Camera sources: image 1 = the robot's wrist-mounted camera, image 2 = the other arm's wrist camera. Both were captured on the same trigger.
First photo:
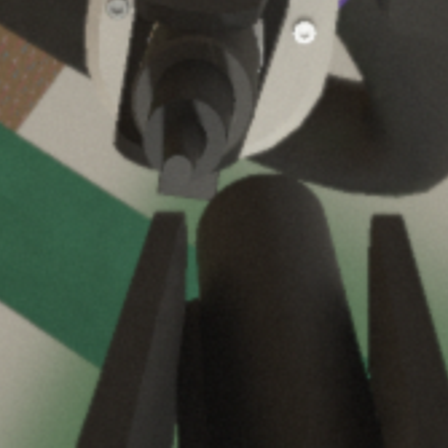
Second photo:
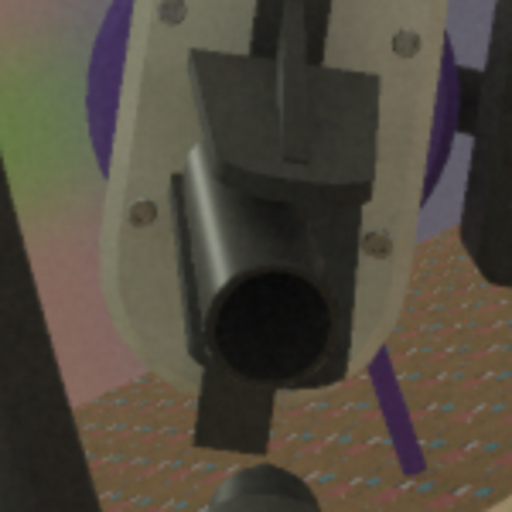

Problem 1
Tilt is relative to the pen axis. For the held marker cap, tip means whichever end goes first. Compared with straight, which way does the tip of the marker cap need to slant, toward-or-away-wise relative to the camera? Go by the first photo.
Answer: Away from the camera
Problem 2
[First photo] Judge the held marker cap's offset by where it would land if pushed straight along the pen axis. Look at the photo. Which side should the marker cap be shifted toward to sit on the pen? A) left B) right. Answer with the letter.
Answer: A
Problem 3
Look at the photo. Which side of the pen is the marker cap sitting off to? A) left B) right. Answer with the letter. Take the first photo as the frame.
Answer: B
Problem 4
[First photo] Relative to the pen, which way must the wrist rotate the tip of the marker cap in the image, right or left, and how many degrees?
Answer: Right, 9 degrees
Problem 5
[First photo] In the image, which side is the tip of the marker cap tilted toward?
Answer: Left
